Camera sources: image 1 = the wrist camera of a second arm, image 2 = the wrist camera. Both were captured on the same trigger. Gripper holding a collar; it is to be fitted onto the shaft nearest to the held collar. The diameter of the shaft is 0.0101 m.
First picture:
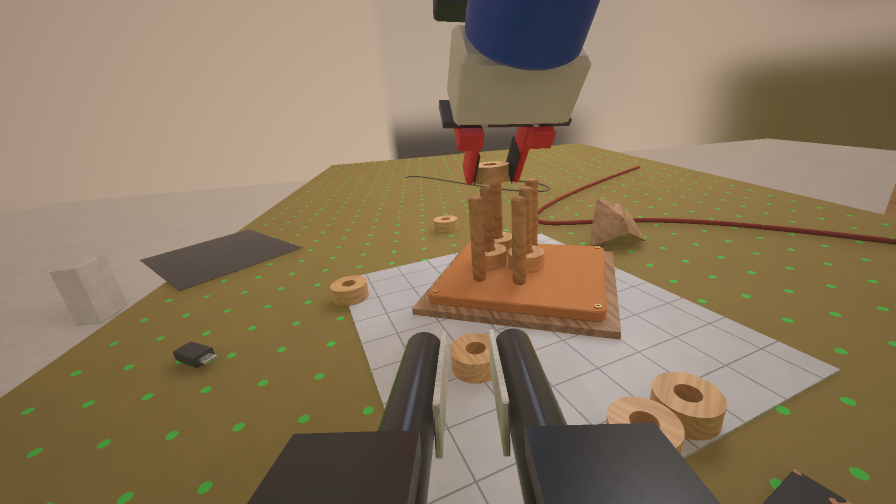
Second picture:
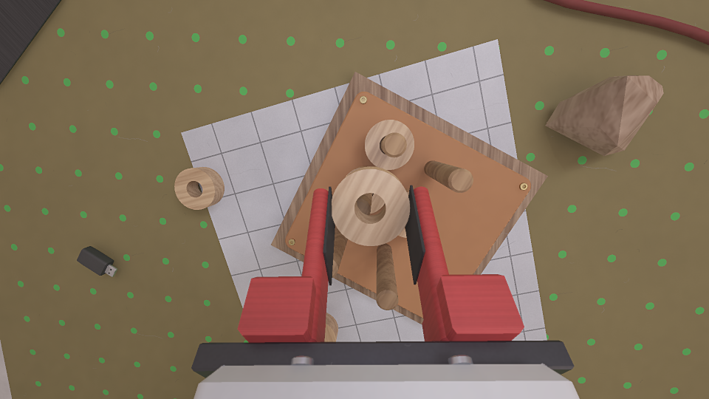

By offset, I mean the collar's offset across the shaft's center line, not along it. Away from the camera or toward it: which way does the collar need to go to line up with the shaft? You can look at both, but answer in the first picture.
toward
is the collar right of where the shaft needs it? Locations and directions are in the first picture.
yes
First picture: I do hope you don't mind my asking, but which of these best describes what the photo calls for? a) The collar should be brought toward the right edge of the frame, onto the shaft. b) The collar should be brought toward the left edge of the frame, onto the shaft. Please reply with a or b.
b
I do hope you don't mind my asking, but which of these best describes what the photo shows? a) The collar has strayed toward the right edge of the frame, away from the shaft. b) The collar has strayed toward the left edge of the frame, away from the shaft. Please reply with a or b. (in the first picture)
a
